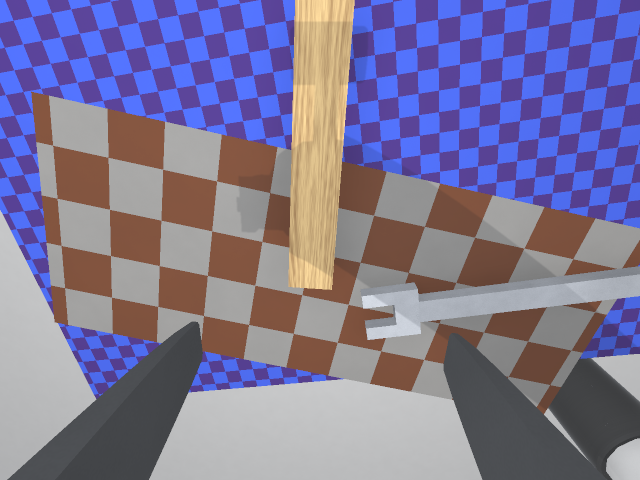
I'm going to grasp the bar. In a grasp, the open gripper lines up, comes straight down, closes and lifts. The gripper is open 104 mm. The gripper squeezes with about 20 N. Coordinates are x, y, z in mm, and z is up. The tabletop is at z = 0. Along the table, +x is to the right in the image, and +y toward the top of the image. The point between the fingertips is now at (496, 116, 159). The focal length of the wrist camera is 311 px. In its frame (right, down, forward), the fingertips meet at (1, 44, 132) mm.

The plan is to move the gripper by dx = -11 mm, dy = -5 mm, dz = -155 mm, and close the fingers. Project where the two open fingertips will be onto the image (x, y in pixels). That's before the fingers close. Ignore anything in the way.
(256, 232) and (372, 237)

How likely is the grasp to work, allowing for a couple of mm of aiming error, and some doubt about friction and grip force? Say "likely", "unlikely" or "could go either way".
likely
